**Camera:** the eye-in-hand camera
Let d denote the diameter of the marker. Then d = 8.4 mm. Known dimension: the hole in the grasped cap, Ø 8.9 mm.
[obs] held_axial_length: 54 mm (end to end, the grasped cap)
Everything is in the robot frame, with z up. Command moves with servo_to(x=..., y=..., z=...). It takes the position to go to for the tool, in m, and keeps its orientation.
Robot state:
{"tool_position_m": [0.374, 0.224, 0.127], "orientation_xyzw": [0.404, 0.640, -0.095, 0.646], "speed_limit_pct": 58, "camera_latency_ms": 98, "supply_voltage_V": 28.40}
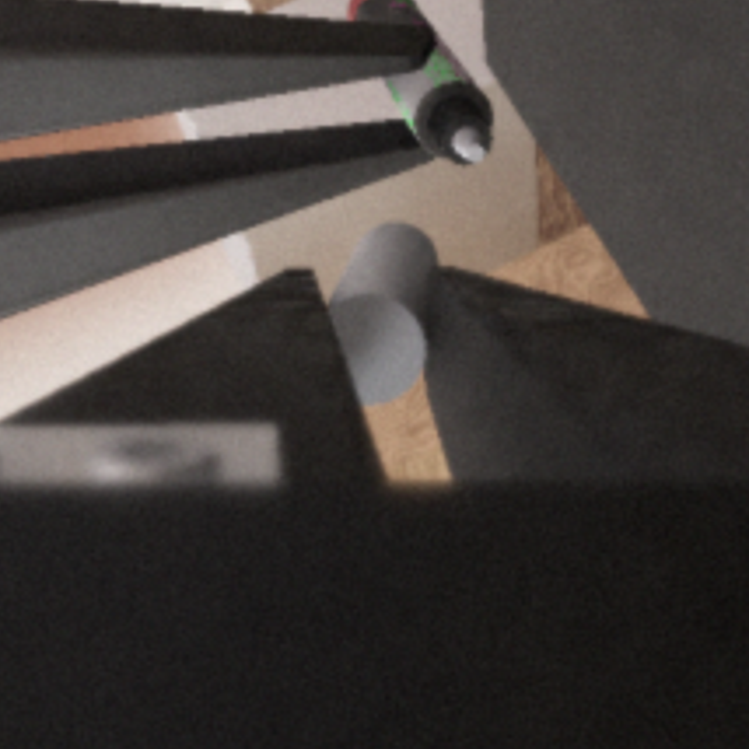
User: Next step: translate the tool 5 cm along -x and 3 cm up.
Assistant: servo_to(x=0.324, y=0.224, z=0.157)
